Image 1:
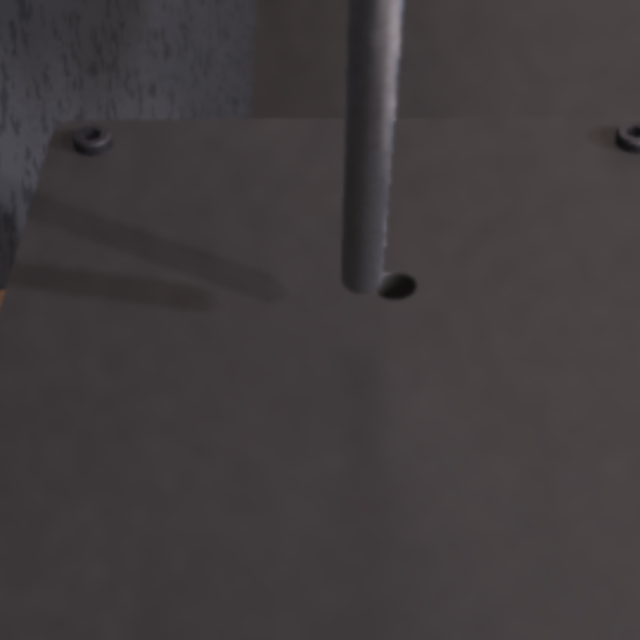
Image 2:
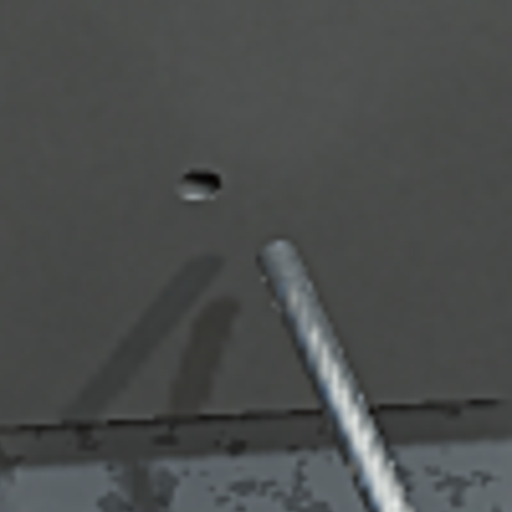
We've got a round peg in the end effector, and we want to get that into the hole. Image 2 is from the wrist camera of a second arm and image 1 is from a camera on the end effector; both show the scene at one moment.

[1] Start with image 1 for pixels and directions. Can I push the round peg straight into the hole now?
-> No. Swing the round peg's tail end 3 degrees to the left and 14 degrees further from the camera, pivoting on its leading end. Shift the round peg 3.5 mm to the right and 7.4 mm further from the camera. Then push it straight in.
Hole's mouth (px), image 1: (394, 285)
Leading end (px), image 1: (361, 277)
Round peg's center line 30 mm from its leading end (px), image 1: (373, 42)
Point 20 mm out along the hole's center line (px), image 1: (394, 120)
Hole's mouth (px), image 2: (199, 185)
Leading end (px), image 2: (275, 255)
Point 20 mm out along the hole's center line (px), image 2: (211, 342)
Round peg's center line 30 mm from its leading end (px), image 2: (376, 480)
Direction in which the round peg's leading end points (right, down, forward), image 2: [-0.30, -0.71, 0.64]
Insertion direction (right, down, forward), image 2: [-0.06, -0.78, 0.62]
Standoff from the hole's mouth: 7.1 mm
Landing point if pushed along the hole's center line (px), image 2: (270, 201)
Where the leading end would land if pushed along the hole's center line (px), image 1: (363, 331)

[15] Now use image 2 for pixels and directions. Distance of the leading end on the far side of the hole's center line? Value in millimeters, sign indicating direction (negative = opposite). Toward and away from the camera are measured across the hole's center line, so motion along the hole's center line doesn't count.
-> 3.7
